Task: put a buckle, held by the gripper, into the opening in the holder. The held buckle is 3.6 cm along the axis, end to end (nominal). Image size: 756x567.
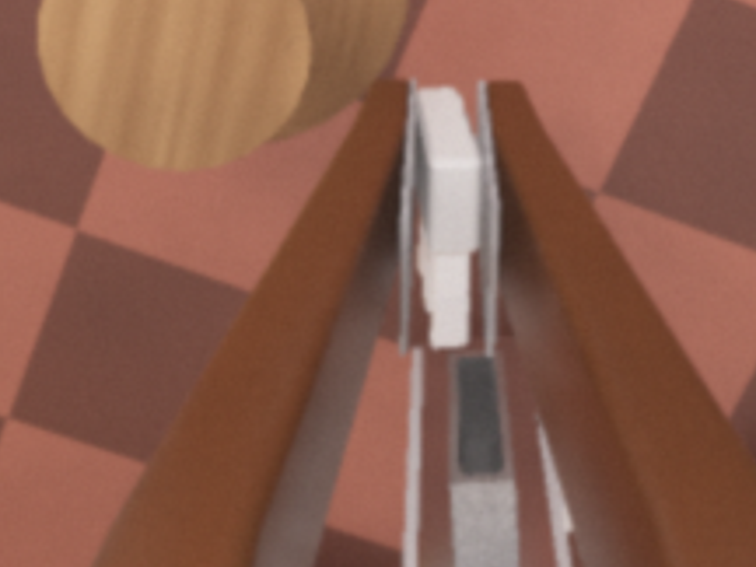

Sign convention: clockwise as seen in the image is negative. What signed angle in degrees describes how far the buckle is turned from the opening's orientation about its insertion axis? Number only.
7.6
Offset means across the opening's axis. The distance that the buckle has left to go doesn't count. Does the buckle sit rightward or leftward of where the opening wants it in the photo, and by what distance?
Leftward, 5.5 mm
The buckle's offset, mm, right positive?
-5.5 mm
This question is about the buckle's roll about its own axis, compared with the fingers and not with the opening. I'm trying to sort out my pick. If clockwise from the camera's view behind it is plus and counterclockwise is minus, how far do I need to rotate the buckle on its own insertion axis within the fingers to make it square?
7.6°
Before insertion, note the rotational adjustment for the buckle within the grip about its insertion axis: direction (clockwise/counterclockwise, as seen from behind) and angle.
Clockwise, 7.6°
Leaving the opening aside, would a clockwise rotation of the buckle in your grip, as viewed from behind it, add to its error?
No
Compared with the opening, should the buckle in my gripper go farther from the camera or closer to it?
It should go closer to the camera.
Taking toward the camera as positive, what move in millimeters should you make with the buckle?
12.2 mm
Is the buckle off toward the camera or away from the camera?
away from the camera
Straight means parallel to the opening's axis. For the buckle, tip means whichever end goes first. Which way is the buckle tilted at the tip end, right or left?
Left
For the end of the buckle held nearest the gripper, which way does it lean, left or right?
right
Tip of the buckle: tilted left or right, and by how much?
Left by 4.3°
